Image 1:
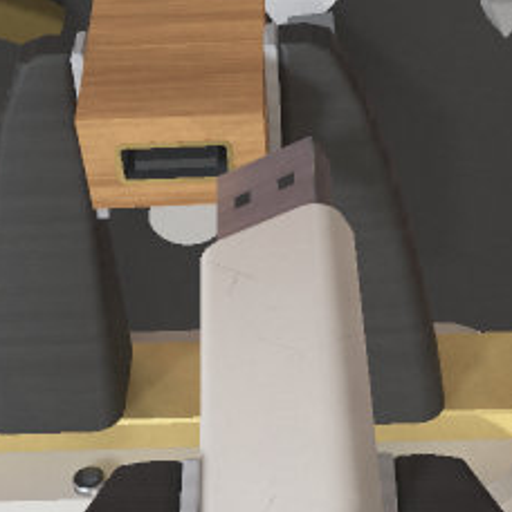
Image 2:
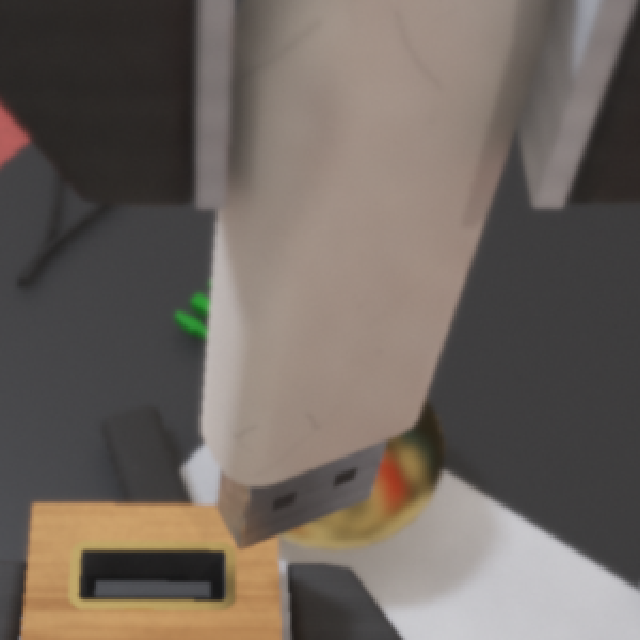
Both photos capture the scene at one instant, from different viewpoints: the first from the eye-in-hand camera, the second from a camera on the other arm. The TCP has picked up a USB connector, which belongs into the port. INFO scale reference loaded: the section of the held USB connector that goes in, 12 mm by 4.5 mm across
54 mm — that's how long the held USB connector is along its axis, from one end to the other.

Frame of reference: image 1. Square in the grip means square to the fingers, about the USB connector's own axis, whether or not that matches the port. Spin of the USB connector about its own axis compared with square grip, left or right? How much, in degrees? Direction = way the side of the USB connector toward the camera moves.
left, 26 deg
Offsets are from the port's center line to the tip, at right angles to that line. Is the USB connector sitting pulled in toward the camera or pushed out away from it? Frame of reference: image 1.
Pulled in toward the camera, 4.9 mm.
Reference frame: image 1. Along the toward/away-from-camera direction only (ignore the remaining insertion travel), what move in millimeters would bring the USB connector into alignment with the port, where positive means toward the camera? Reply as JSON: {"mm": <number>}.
{"mm": -4.9}
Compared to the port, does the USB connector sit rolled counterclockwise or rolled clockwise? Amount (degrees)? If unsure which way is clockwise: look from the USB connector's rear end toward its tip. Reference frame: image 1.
counterclockwise, 26 deg
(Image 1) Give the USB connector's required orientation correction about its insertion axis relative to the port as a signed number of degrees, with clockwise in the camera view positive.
26°
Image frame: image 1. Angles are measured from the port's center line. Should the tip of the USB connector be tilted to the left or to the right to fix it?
The tip should be tilted to the right.
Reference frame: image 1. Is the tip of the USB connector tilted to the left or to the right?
The tip is tilted to the left.
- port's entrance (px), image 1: [174, 162]
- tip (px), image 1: [272, 168]
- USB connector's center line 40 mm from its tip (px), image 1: [287, 464]
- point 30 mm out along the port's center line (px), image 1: [159, 360]
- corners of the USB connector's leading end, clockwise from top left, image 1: [214, 176], [311, 133], [330, 161], [235, 202]
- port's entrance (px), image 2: [152, 575]
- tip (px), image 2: [293, 503]
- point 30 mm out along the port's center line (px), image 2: [140, 360]
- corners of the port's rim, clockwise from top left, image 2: [81, 549], [225, 550], [226, 601], [78, 600]
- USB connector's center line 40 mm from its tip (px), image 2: [370, 132]
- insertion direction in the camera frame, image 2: [0.03, 0.55, 0.83]
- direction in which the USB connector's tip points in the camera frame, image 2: [-0.01, 0.55, 0.83]
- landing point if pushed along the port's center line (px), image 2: [288, 537]
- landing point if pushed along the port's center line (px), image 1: [272, 134]
